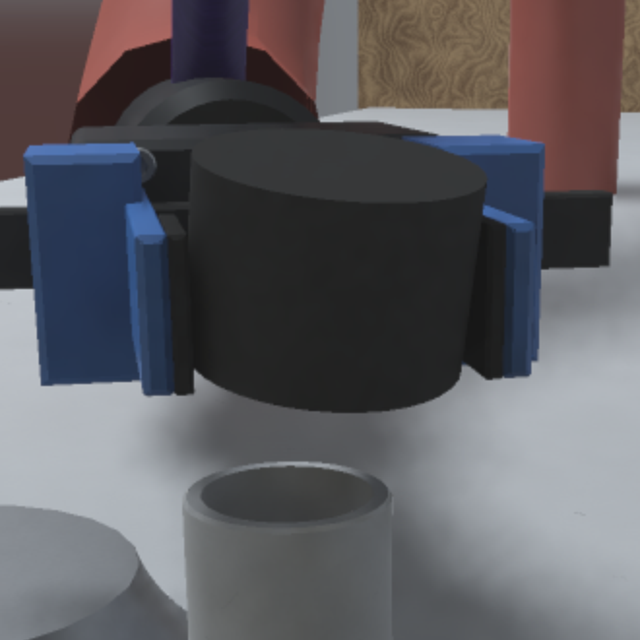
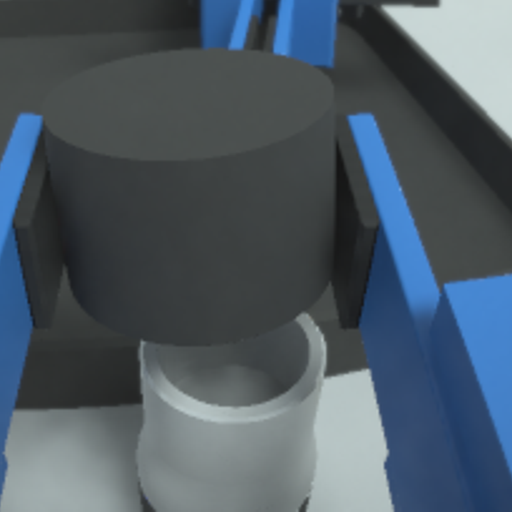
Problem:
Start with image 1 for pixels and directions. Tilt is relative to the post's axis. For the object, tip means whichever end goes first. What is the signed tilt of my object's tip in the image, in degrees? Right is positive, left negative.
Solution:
-5°
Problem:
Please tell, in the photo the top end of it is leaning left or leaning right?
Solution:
right
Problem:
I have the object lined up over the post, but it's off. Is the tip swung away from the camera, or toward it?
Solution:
Away from the camera.
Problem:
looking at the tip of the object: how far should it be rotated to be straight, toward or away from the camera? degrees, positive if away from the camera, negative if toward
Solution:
-7°
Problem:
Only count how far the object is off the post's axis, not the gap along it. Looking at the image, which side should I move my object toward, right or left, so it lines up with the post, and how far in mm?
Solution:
Left, 4.0 mm
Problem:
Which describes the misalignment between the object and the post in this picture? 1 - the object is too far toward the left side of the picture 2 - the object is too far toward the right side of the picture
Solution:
2
